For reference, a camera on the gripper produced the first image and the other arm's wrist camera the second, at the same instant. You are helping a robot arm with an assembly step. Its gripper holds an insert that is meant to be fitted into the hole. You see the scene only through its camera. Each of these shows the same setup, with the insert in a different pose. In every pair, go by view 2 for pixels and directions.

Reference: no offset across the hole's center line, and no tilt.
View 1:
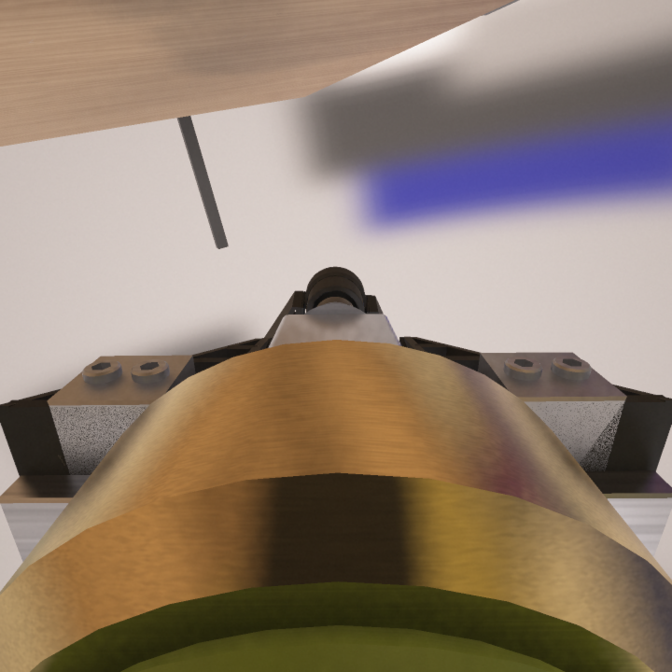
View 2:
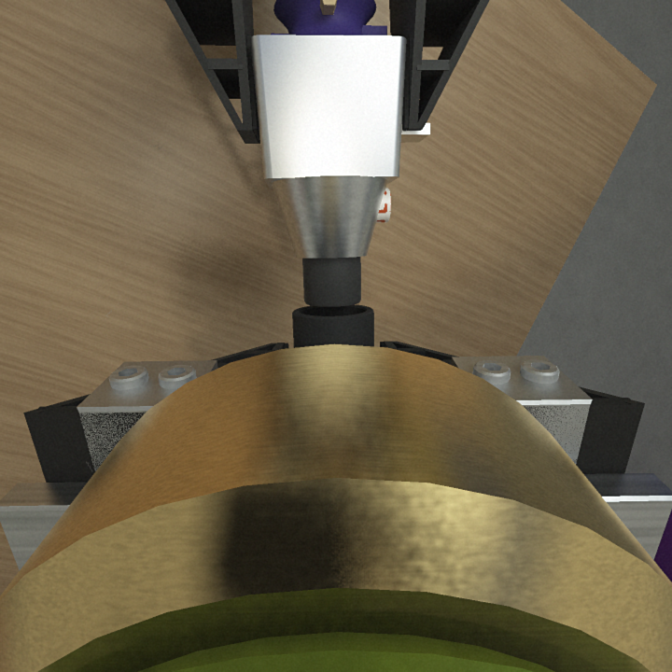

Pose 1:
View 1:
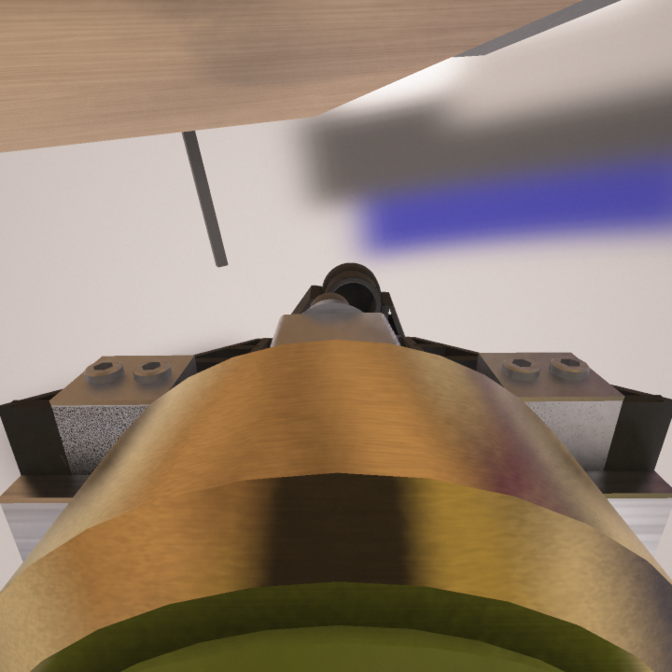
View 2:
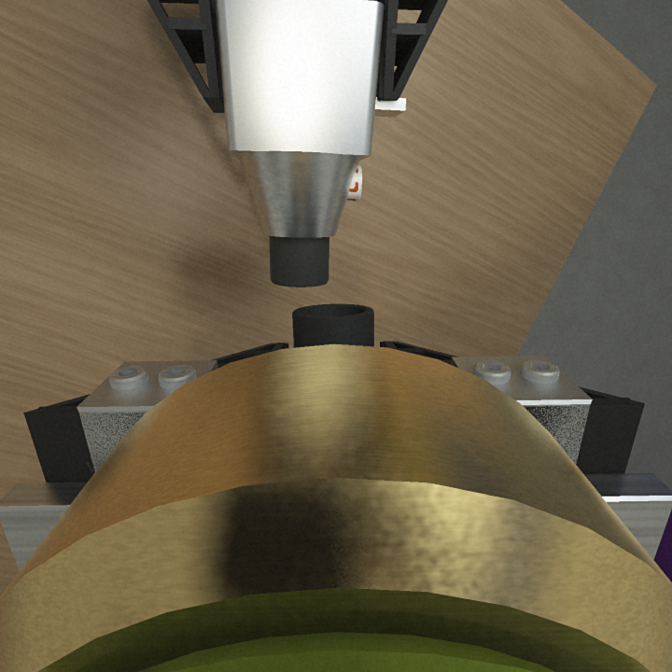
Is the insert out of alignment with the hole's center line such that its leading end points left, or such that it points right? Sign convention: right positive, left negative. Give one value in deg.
-3
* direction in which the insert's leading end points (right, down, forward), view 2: [-0.02, 0.95, 0.31]
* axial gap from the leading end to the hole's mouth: 8.2 mm

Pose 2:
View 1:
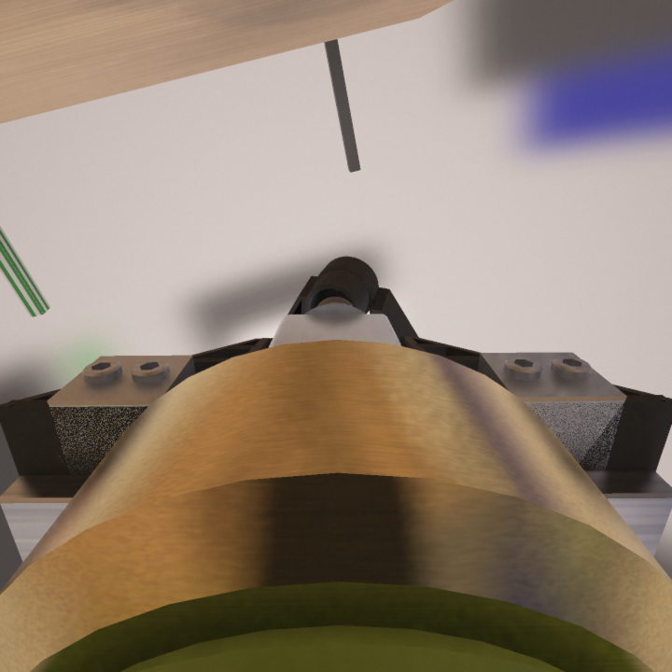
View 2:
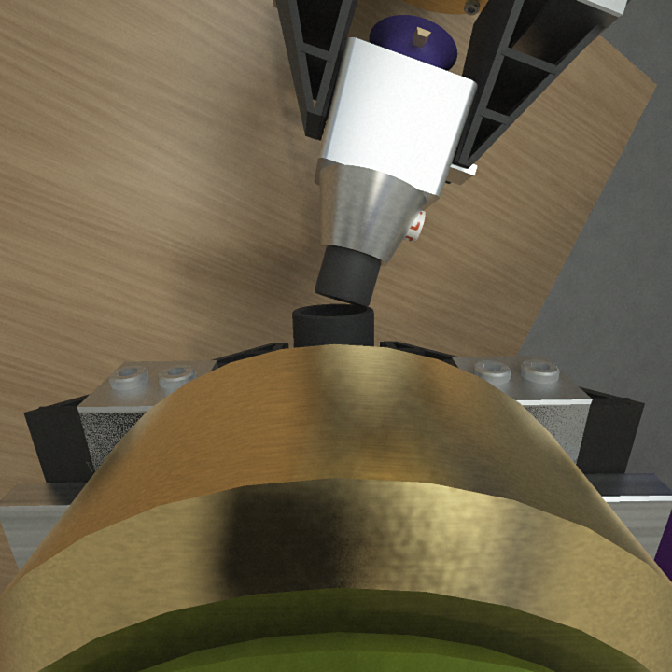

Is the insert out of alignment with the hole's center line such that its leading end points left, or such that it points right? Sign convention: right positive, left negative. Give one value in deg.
-17
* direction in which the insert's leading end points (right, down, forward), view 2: [-0.27, 0.96, 0.03]
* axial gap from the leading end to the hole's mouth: 2.8 mm

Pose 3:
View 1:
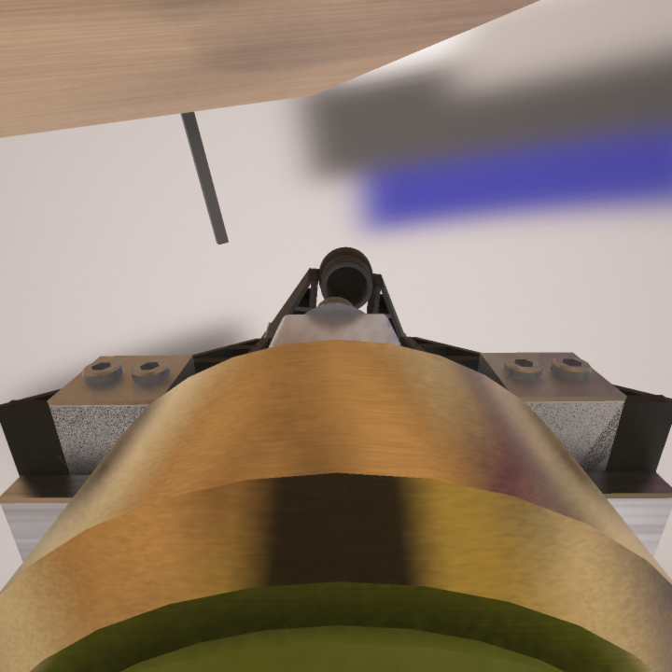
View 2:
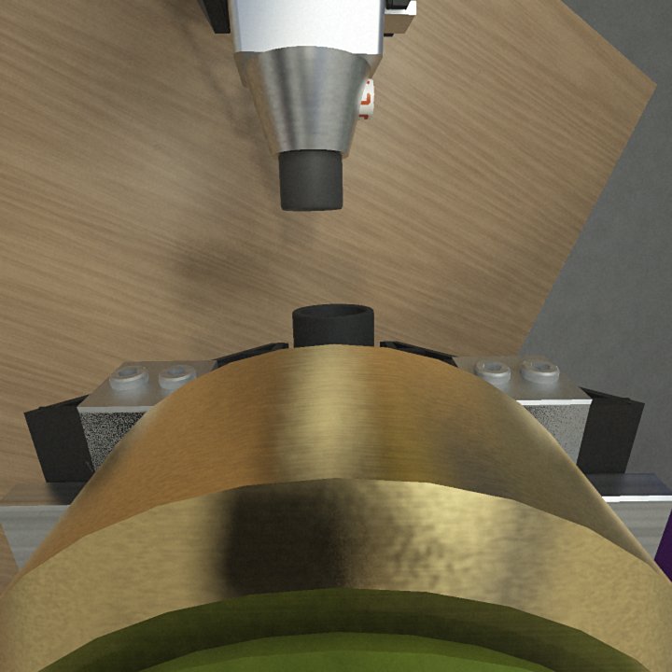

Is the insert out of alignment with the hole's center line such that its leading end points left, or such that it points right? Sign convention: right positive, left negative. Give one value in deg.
0
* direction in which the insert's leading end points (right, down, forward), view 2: [0.02, 0.97, 0.23]
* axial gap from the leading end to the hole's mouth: 26.8 mm

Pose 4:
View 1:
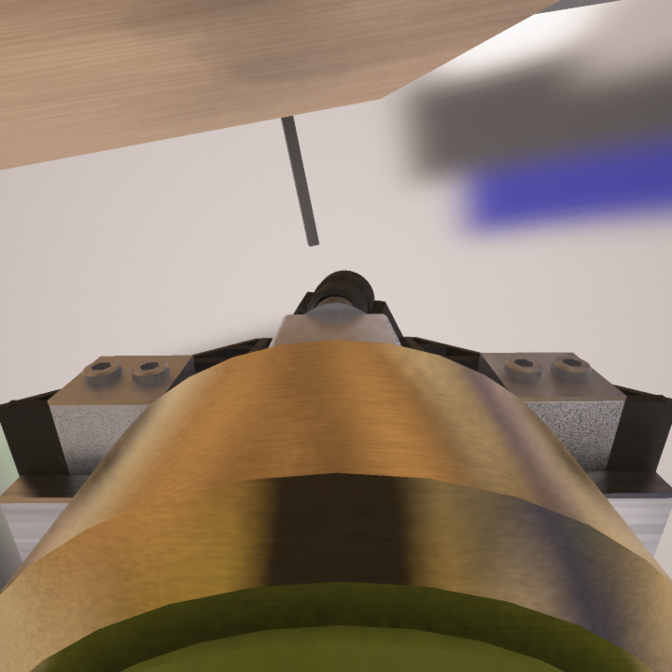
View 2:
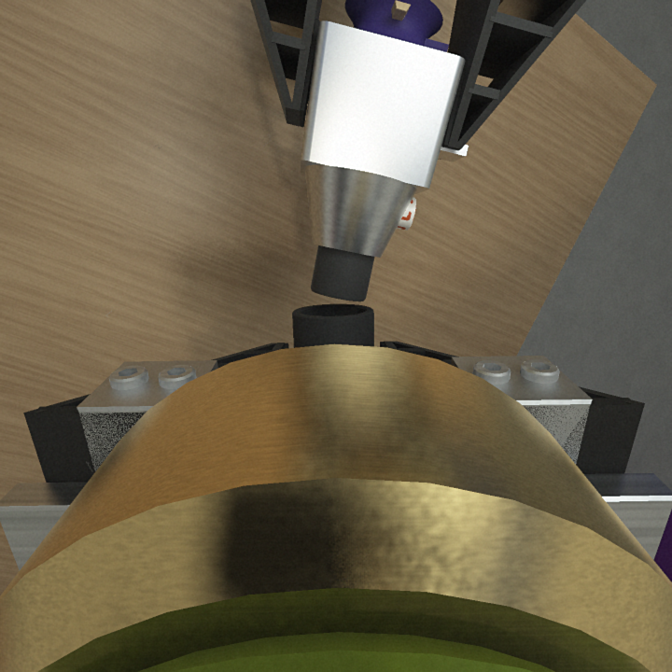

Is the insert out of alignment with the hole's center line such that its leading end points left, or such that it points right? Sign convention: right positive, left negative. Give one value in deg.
-13
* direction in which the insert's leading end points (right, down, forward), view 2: [-0.19, 0.96, 0.21]
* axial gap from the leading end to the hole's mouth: 3.8 mm

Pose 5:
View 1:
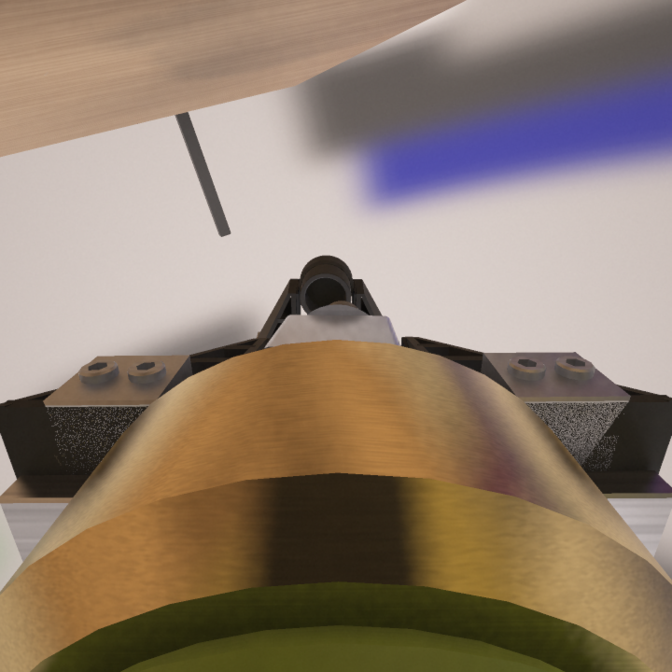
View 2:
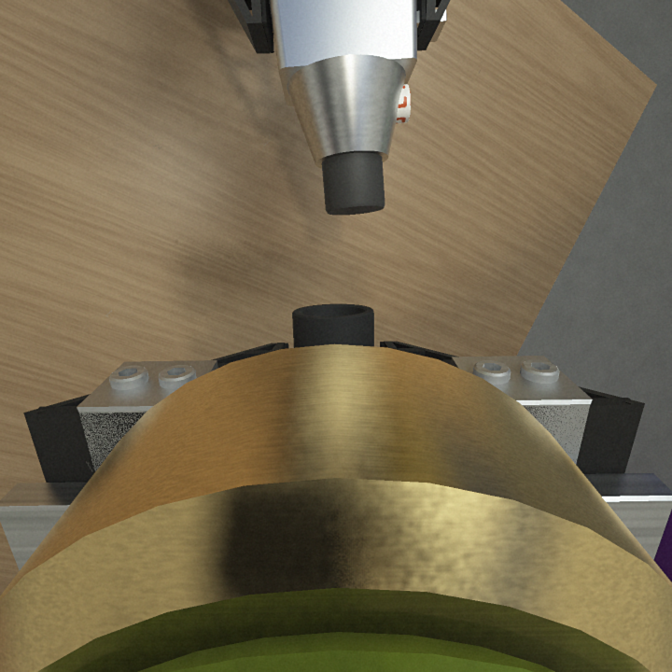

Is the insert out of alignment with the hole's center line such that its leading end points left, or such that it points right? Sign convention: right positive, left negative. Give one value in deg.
3
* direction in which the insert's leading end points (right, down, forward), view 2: [0.08, 0.99, 0.14]
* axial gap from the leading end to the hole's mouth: 26.4 mm
